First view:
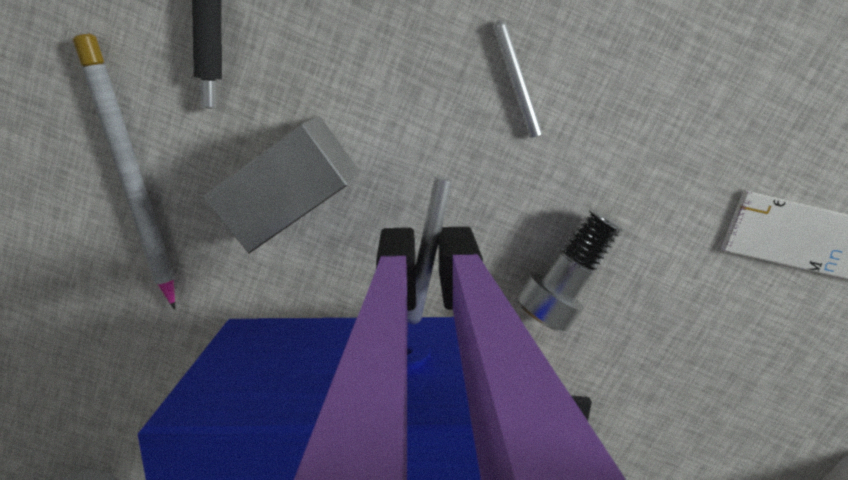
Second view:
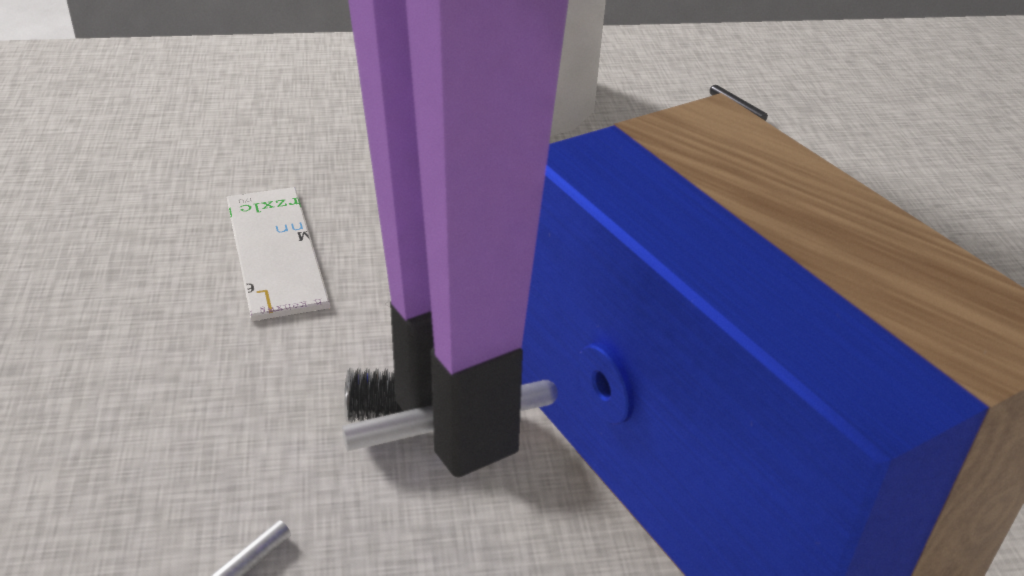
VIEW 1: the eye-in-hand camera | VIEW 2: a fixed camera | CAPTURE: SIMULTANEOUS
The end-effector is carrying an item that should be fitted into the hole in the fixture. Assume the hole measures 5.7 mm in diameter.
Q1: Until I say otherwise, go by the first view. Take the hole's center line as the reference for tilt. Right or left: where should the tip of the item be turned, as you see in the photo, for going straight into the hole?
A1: right
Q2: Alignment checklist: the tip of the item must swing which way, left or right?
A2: right
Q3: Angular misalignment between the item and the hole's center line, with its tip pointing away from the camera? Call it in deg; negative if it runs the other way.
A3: 0
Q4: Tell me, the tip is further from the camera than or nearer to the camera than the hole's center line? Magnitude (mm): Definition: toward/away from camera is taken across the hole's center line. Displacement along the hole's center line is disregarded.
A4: 1 mm nearer
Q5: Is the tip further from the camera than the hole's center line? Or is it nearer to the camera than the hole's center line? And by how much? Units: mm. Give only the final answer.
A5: 1 mm nearer
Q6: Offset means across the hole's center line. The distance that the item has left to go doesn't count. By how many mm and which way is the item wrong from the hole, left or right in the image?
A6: 3 mm right
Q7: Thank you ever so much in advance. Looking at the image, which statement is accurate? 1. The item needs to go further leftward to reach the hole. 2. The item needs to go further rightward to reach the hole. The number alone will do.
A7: 1
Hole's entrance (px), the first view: [402, 350]
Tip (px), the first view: [411, 323]
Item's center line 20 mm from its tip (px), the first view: [425, 260]
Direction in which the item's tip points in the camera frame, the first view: [-0.21, 0.94, 0.27]
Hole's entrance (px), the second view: [601, 385]
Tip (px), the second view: [556, 390]
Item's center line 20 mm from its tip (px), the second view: [464, 411]
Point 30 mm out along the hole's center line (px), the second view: [476, 437]
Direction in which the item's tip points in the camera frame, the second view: [0.94, -0.19, 0.27]
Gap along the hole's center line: 9 mm
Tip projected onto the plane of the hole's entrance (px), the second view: [592, 375]
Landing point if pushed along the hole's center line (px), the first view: [412, 350]
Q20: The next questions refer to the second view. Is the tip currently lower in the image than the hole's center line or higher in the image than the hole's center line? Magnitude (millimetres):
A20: 3 mm higher
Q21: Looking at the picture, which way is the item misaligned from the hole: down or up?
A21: Up
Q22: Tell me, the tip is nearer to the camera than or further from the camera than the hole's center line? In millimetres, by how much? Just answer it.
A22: 2 mm further
